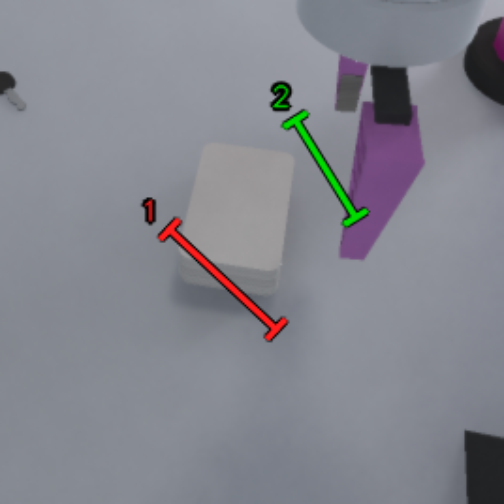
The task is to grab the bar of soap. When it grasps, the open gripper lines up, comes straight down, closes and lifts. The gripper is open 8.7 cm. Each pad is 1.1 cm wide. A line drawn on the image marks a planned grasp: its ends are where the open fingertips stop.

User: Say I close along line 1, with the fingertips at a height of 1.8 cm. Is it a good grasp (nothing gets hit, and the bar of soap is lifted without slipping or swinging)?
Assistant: No
